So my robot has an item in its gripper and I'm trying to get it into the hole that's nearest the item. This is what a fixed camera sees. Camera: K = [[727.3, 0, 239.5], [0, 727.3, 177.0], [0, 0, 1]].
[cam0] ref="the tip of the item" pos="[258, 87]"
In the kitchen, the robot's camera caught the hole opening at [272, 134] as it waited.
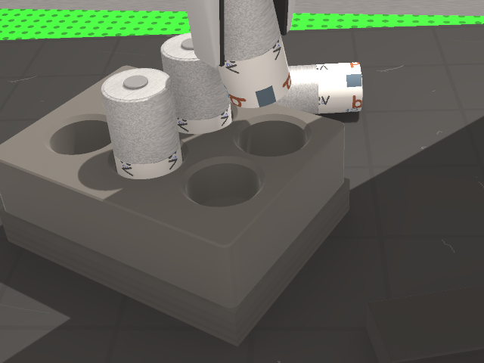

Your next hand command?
Tilt the item's top 9 degrees right and 9 degrees farther from the camera, pivoting on its lower end. Shift the item 4.2 mm right and 4.4 mm closer to the camera. Then push it straight in.

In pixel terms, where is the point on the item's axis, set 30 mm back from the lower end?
[241, 23]

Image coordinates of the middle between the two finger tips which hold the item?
[243, 44]

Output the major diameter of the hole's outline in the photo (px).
69 px

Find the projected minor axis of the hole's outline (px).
37 px

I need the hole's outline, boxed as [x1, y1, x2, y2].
[237, 116, 306, 153]

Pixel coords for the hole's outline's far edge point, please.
[270, 116]

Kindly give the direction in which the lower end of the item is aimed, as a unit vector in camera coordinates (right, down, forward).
[0.23, 0.69, 0.69]

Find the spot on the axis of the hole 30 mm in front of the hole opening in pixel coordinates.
[268, 67]

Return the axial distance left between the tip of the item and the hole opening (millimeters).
19.5 mm

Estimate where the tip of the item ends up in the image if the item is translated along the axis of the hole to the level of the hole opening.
[261, 129]
